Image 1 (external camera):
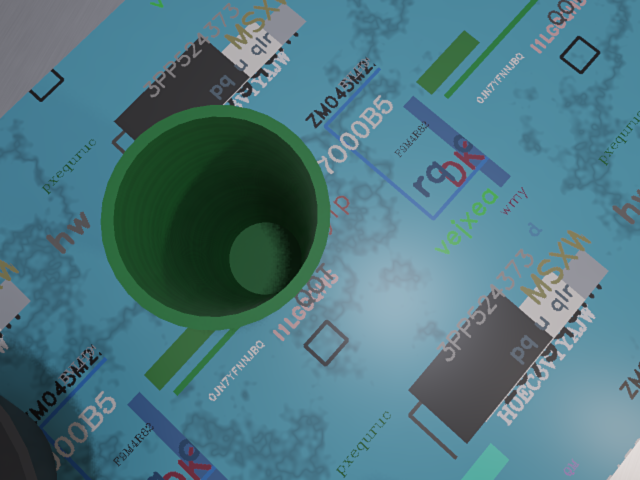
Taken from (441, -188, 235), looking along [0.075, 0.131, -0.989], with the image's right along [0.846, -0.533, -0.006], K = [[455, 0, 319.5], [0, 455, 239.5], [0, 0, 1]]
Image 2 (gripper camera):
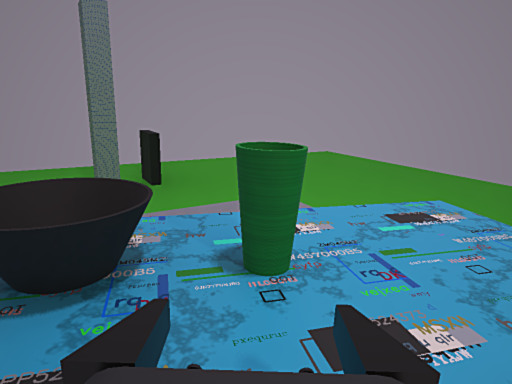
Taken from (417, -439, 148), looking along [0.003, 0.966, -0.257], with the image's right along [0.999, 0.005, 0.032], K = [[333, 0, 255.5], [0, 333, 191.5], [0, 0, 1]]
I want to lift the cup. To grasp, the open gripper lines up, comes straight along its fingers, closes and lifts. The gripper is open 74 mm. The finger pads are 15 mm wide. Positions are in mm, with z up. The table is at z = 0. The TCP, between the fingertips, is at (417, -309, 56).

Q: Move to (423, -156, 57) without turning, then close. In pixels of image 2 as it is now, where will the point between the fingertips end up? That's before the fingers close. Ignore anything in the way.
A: (261, 209)

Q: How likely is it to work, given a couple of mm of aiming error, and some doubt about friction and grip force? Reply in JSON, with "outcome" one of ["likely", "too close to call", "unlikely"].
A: {"outcome": "likely"}

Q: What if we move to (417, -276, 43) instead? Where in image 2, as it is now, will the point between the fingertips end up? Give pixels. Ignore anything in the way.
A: (252, 300)

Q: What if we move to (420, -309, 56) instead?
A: (257, 316)

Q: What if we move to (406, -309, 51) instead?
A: (226, 323)

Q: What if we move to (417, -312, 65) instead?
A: (252, 301)

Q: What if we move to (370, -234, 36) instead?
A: (183, 271)

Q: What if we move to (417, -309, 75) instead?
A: (252, 277)

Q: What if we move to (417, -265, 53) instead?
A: (253, 273)

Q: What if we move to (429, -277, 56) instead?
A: (274, 280)
